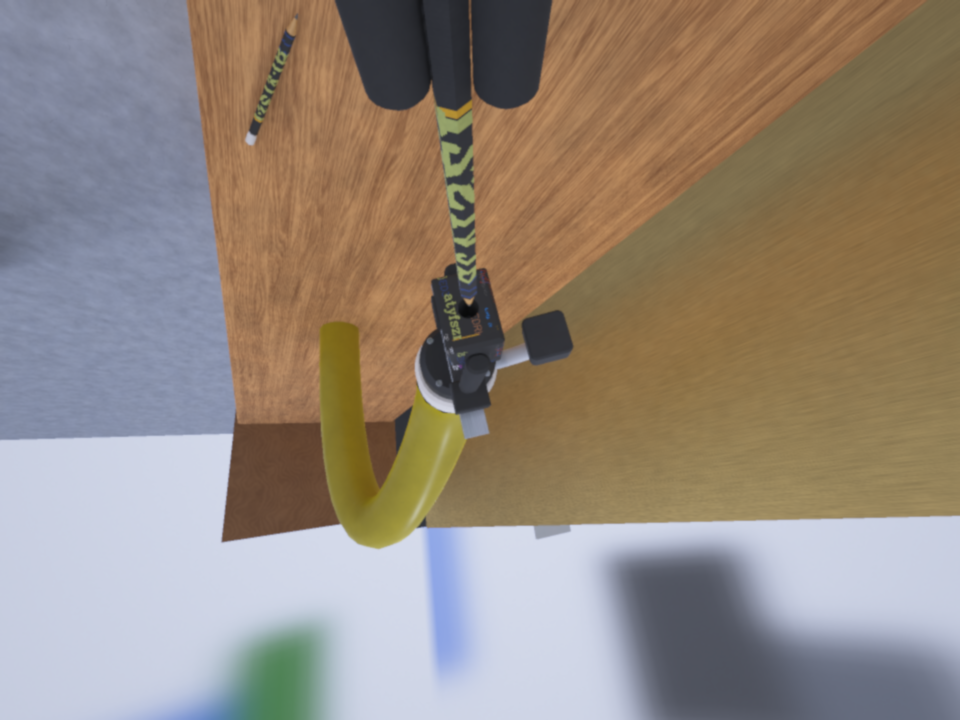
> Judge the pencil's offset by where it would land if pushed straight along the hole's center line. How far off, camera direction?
8.2 mm too close to the camera.
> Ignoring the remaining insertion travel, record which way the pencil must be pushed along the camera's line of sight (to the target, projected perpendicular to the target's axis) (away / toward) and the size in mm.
Away, 8.2 mm
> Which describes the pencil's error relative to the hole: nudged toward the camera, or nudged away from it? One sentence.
It's nudged toward the camera.
